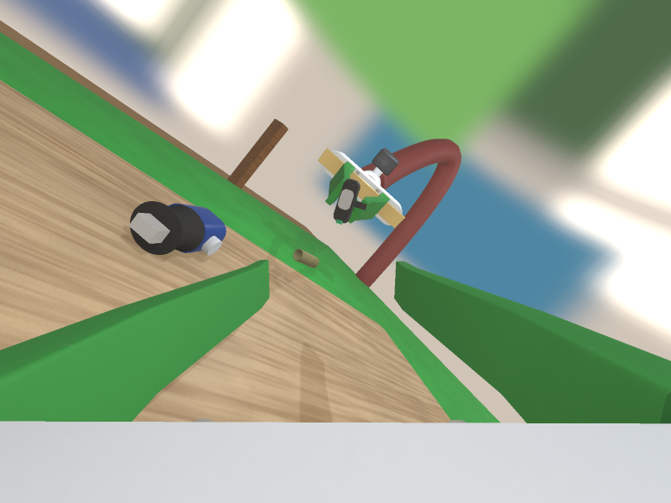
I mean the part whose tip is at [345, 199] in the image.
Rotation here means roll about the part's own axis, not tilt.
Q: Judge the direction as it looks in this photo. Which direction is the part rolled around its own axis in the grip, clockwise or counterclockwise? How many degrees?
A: counterclockwise, 22°
